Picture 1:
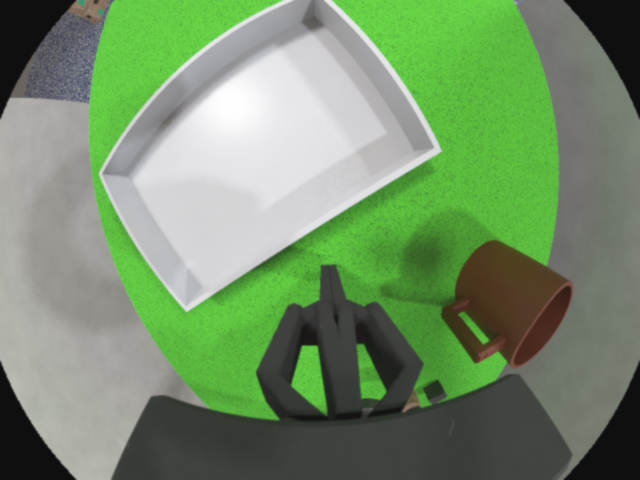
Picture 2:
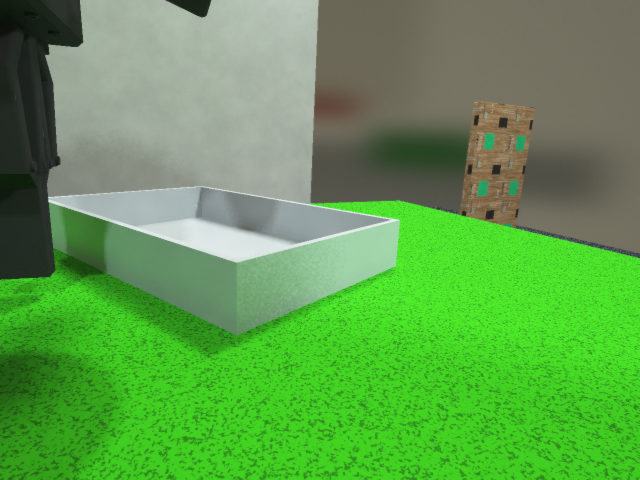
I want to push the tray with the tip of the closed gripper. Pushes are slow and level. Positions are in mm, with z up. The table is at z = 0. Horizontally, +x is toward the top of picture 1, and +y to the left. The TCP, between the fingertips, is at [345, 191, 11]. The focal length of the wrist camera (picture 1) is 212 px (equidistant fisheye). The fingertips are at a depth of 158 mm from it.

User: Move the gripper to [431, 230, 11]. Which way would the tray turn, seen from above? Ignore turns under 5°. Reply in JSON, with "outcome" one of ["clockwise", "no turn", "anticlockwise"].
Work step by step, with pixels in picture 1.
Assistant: The push goes from [327, 277] to [269, 159].
In picture 1, it goes mostly up.
The center of mass is at [237, 147].
The push's line passes right of the center of mass.
Pushing up, right of the center of mass, turns it counterclockwise.
Answer: {"outcome": "anticlockwise"}

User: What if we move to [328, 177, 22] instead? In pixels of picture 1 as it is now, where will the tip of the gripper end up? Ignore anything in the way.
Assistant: [347, 304]
